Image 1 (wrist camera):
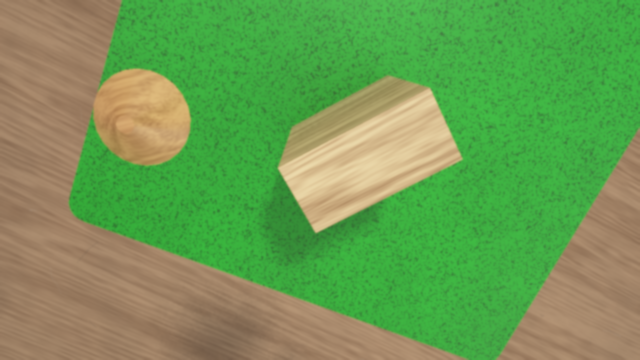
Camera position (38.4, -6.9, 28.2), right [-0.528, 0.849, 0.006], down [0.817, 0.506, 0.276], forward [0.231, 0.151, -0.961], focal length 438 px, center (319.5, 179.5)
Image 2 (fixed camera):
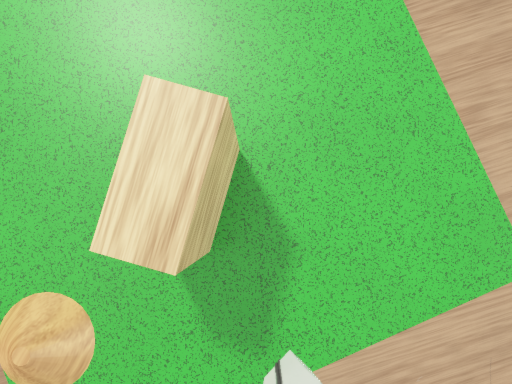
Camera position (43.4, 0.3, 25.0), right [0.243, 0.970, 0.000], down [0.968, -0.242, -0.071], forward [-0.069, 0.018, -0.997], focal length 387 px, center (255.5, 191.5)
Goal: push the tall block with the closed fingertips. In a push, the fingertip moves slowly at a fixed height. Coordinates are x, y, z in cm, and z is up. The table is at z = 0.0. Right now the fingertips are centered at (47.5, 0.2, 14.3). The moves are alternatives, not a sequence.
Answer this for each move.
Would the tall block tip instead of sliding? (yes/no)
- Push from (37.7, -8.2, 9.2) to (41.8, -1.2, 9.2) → yes
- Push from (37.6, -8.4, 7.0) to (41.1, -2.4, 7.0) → yes
